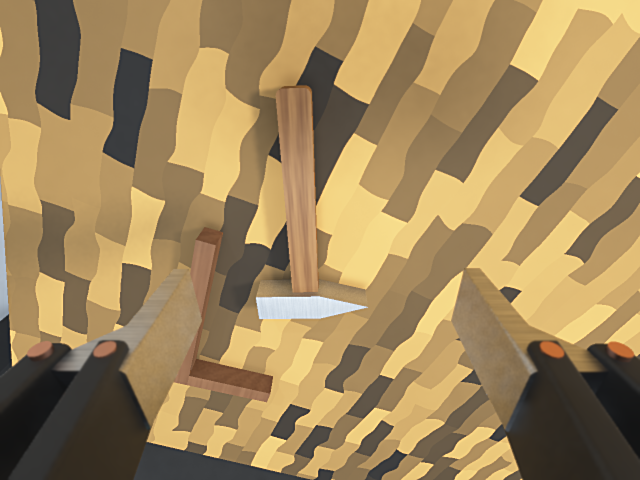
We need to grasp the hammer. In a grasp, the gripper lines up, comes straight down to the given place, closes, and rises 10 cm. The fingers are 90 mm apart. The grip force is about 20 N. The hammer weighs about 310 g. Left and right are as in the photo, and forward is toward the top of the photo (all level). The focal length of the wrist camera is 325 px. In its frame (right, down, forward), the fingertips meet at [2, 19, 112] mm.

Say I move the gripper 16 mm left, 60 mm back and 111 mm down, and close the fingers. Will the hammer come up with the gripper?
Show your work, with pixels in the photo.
Open fingertips: [241, 262] and [363, 262]
Their height above the table: 23 mm
Way in: clear.
Between the pads: nothing. They close 5 mm short of it.
Answer: No

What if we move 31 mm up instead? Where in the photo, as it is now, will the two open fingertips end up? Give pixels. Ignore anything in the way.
[154, 373] and [500, 374]

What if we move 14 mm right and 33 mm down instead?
[253, 248] and [462, 247]

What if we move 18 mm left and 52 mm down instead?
[197, 226] and [382, 225]

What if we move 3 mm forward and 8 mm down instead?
[202, 276] and [450, 275]

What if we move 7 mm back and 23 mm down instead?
[218, 272] and [433, 272]

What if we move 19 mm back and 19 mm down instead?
[219, 303] and [431, 302]
